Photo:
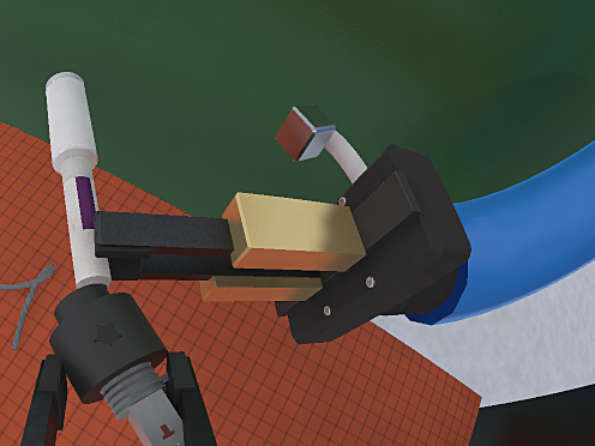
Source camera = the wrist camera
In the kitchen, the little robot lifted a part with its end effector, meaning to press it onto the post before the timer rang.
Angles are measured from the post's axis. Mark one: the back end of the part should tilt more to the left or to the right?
left

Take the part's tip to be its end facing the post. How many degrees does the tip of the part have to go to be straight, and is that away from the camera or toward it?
3°, toward the camera

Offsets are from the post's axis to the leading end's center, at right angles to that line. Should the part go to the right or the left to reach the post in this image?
The right
